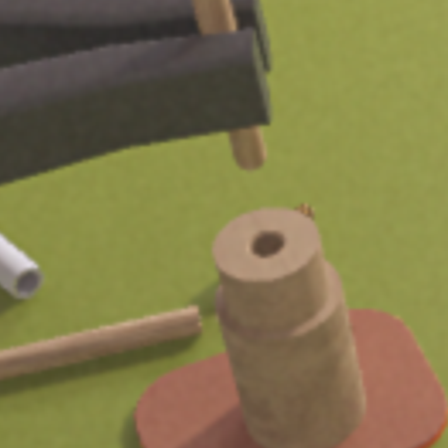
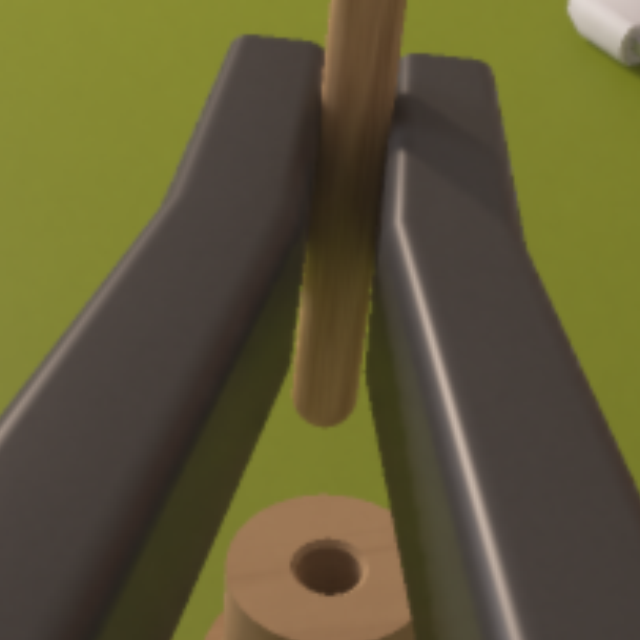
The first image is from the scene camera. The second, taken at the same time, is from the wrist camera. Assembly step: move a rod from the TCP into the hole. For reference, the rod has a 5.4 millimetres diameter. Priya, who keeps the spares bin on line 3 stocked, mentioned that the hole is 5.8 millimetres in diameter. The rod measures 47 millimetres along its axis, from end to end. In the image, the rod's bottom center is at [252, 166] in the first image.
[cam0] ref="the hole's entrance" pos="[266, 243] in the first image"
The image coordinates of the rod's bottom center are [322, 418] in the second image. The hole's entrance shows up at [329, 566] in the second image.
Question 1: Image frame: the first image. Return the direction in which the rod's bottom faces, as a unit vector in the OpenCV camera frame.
[0.05, 0.69, 0.72]

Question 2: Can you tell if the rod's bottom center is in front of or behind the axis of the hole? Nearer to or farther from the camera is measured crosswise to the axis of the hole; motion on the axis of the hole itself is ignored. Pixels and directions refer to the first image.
behind

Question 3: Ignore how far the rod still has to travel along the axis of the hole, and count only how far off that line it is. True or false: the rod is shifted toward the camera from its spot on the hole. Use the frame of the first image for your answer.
False

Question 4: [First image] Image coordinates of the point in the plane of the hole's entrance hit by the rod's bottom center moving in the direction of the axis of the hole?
[269, 237]

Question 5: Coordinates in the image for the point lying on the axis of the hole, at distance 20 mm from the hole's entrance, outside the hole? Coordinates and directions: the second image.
[343, 389]

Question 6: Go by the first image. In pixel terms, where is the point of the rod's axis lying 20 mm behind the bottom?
[229, 76]

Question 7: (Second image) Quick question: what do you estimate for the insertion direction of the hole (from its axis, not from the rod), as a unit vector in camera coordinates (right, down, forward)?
[-0.07, 0.85, 0.53]

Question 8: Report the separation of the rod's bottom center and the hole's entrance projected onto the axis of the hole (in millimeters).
16.2

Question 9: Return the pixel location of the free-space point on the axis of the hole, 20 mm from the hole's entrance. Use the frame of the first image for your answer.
[244, 156]

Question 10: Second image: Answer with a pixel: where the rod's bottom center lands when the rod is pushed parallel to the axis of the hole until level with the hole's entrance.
[311, 560]

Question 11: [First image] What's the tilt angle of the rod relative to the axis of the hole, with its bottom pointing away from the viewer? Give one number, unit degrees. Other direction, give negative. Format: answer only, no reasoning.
2

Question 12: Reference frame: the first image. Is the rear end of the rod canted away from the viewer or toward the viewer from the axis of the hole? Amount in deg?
2 deg toward

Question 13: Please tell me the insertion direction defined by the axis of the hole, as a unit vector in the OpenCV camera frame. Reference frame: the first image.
[0.04, 0.71, 0.70]

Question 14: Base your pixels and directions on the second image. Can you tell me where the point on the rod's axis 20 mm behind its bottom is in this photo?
[344, 220]

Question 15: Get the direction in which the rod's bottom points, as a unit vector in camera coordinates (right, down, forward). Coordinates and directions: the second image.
[-0.10, 0.84, 0.53]

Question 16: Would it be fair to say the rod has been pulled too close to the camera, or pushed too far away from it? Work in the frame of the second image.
pushed

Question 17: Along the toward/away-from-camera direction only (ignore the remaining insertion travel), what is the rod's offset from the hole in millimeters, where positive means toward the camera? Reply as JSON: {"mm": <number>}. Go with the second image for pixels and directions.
{"mm": -0.6}
